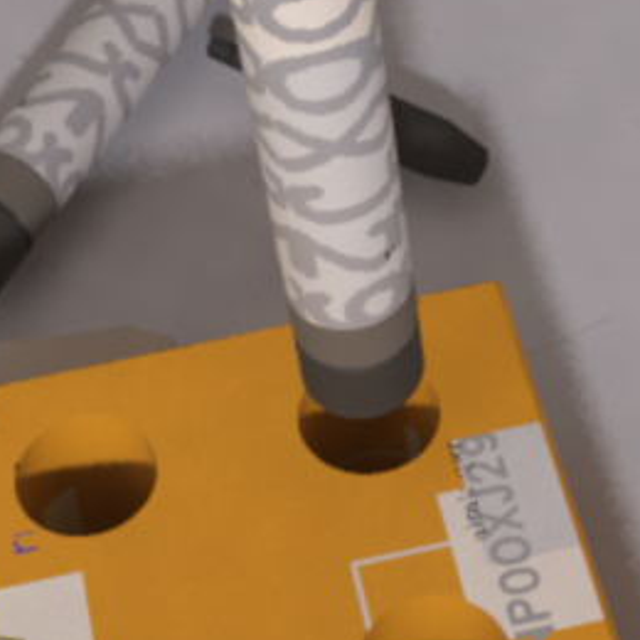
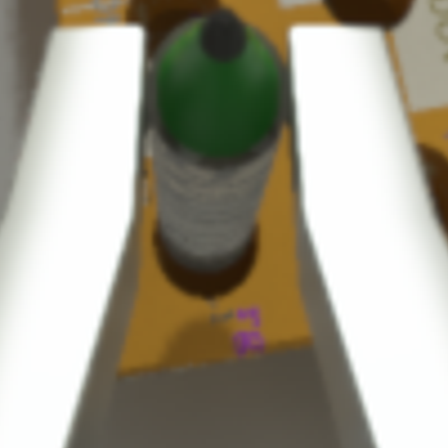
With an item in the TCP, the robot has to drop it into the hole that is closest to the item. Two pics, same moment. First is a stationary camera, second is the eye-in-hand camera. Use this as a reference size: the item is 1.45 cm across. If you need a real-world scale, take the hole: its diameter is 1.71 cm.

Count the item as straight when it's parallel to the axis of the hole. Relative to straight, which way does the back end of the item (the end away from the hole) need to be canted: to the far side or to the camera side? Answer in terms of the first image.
Far side
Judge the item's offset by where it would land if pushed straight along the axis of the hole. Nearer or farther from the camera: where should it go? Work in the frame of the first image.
farther
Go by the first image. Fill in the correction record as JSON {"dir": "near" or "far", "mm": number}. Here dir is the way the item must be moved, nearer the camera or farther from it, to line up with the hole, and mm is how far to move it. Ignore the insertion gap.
{"dir": "far", "mm": 2}
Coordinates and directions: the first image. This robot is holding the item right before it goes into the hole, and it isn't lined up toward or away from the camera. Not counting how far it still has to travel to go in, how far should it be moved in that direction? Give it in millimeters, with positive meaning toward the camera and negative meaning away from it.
-2 mm
